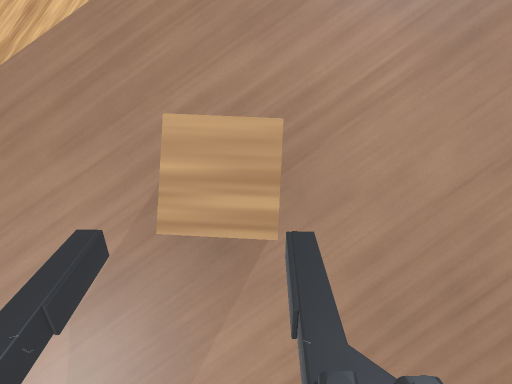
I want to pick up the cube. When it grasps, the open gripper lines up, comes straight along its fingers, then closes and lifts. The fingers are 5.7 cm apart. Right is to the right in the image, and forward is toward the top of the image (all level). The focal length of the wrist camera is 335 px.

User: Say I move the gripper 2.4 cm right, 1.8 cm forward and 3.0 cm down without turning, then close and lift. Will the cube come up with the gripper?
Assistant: No

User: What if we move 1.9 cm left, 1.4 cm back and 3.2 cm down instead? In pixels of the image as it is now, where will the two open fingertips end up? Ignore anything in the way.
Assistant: [96, 266] and [233, 268]
